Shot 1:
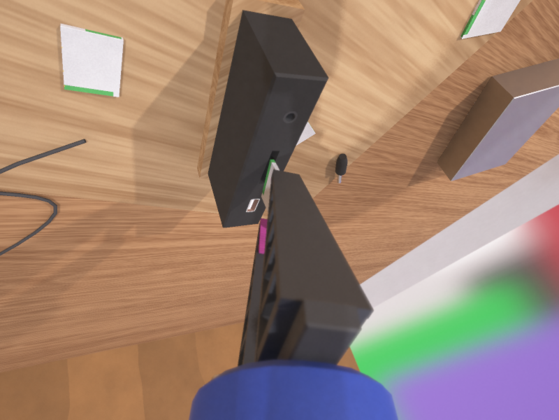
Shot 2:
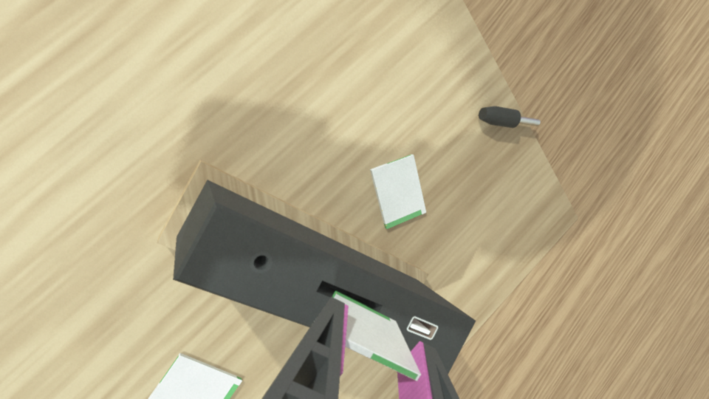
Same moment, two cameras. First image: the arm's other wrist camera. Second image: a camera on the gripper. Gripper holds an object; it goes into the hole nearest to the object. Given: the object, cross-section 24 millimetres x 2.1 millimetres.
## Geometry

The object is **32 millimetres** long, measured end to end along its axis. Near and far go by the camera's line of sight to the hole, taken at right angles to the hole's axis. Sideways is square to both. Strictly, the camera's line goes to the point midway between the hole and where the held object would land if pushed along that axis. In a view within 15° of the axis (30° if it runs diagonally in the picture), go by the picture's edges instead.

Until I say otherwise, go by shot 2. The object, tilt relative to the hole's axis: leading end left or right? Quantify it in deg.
Right, 11 deg
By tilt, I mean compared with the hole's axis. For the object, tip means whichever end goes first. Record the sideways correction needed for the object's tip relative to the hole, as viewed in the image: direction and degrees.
Left, 11°
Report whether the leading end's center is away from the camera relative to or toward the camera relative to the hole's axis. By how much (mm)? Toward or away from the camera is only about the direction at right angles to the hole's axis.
Away, 4.5 mm
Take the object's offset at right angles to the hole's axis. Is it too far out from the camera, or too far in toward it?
Too far out from the camera, 4.5 mm.
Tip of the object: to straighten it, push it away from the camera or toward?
Toward
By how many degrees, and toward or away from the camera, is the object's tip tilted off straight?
12 degrees, away from the camera.
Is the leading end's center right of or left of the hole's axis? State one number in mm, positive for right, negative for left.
1.2
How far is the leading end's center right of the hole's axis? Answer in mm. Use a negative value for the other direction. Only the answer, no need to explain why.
1.2
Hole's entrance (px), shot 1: (268, 168)
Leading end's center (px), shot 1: (267, 178)
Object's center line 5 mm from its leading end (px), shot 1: (269, 184)
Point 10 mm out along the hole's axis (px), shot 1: (274, 182)
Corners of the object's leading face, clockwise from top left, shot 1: (270, 159), (273, 159), (264, 196), (261, 196)
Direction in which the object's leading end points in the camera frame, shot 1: [-0.30, -0.65, 0.70]
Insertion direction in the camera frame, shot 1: [-0.32, -0.82, 0.48]
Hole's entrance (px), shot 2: (350, 298)
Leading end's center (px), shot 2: (364, 308)
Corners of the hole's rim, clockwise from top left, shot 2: (322, 280), (382, 305), (377, 316), (316, 291)
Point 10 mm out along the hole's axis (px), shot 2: (362, 311)
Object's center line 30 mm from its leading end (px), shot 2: (379, 356)
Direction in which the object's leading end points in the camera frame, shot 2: [-0.11, -0.15, 0.98]
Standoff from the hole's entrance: 3.4 mm
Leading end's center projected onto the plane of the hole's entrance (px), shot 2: (360, 304)
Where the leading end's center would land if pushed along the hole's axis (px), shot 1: (265, 173)
